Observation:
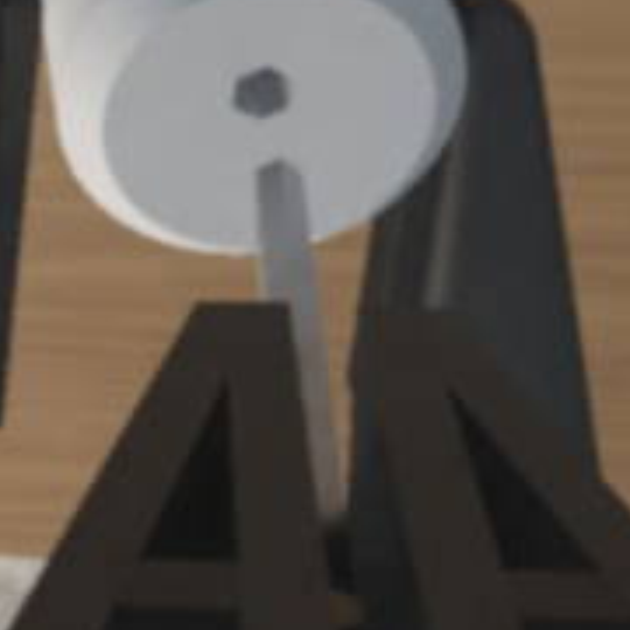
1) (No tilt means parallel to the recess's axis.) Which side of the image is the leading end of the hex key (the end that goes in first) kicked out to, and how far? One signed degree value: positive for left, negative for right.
-3°
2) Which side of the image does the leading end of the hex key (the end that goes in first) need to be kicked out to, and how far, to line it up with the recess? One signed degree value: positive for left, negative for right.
3°
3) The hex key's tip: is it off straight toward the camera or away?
Away, by 20°.
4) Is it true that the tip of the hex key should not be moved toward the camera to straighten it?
No
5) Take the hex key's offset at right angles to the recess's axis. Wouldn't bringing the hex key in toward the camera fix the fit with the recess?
Yes
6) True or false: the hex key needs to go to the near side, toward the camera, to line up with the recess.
True
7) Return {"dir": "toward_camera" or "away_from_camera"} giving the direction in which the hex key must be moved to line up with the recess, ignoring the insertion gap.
{"dir": "toward_camera"}
